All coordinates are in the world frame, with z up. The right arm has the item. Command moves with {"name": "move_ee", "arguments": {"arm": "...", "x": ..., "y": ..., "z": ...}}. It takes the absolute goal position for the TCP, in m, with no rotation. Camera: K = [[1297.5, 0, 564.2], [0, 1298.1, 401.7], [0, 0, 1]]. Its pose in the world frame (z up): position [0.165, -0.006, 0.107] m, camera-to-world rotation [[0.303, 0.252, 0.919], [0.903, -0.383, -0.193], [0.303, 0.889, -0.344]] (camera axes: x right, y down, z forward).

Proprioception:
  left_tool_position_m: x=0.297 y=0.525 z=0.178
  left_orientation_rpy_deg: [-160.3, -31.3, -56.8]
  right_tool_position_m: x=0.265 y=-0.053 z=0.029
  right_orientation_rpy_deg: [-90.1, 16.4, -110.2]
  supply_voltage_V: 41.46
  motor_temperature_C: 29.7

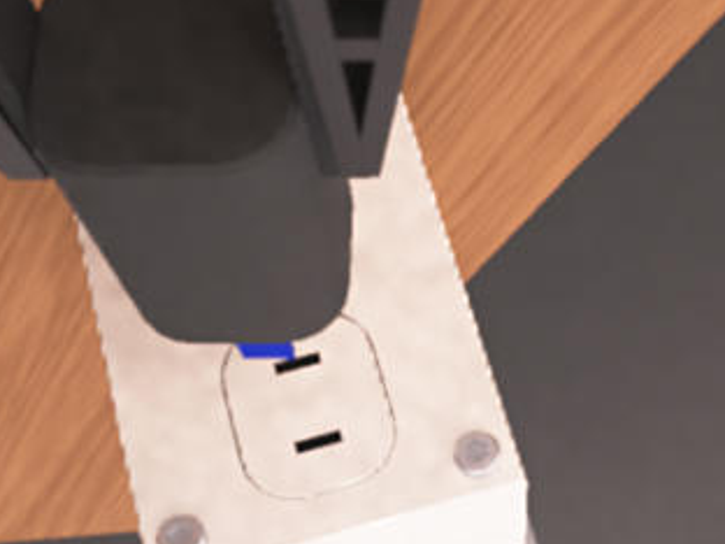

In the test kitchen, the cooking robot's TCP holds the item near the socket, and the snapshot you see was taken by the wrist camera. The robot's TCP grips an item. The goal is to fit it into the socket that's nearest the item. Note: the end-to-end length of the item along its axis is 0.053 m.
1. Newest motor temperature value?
29.7 C
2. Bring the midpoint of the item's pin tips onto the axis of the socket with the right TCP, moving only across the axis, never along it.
{"name": "move_ee", "arguments": {"arm": "right", "x": 0.265, "y": -0.053, "z": 0.032}}
